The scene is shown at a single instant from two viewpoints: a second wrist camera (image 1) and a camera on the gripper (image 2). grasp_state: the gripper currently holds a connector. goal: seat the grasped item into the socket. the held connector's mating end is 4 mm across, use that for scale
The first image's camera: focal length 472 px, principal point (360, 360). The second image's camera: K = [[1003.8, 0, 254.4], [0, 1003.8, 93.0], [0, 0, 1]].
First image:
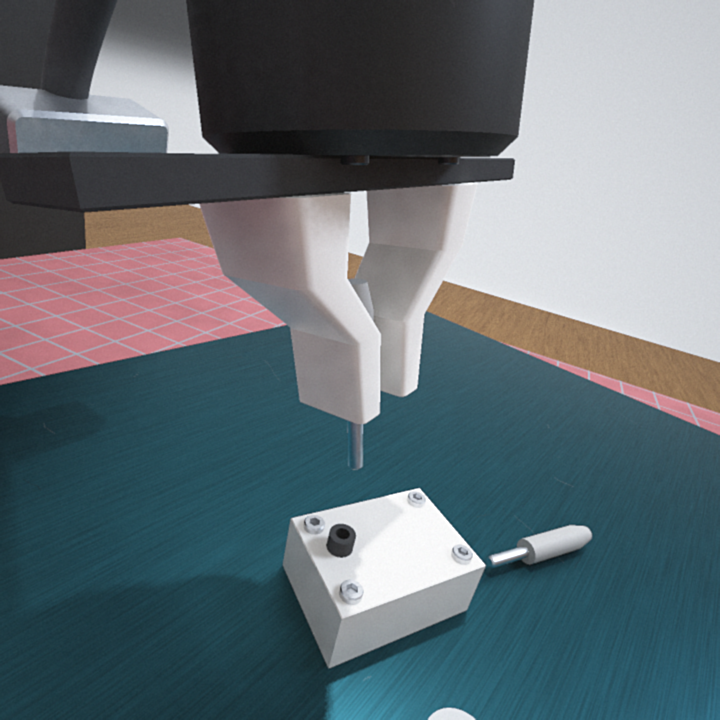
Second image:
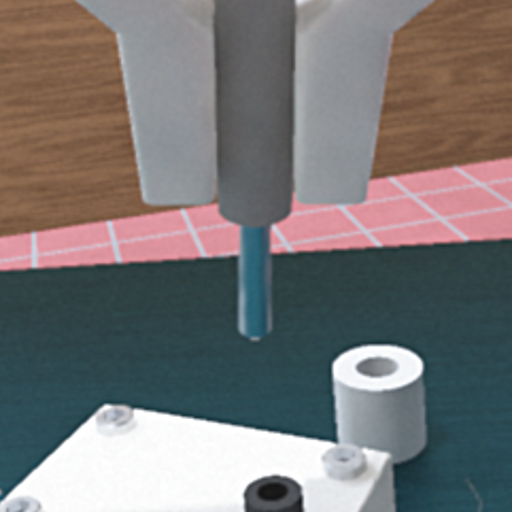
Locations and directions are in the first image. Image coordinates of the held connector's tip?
(355, 466)

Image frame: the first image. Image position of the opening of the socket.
(342, 533)

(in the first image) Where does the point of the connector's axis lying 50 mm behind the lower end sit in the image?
(354, 288)

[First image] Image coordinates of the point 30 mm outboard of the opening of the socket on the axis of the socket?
(362, 451)

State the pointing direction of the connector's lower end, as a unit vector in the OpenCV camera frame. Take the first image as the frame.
[0.00, 0.92, 0.39]

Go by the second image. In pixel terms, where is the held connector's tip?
(254, 332)

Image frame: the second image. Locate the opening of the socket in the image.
(272, 492)

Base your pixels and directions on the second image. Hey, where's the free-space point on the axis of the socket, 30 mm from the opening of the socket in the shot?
(253, 283)

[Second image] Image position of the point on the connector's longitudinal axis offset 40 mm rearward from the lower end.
(254, 35)

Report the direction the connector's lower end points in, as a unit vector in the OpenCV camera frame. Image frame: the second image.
[0.00, 0.92, 0.39]

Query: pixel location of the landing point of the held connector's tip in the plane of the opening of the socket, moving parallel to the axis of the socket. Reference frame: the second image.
(270, 497)

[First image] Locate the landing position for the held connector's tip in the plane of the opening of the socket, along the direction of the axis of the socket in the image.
(340, 530)

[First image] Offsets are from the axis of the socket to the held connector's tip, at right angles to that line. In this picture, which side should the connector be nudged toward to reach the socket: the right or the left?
It should be nudged toward the right.

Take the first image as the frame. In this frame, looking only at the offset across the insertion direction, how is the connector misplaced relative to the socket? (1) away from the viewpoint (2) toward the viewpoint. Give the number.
1

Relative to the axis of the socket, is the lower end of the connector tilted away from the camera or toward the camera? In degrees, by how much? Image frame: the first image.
Toward, 1°
